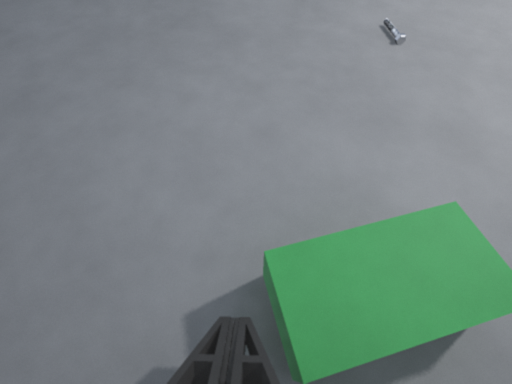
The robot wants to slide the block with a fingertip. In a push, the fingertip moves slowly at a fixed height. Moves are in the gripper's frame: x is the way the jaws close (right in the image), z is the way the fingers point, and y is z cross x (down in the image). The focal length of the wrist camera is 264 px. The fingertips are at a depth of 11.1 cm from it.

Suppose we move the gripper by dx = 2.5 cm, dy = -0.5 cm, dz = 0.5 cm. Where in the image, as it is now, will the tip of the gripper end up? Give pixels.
[292, 309]

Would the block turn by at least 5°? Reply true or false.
false

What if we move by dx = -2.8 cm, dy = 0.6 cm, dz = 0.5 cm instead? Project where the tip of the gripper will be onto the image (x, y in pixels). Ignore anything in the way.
[173, 328]

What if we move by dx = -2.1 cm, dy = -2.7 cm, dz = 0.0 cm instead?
[183, 266]
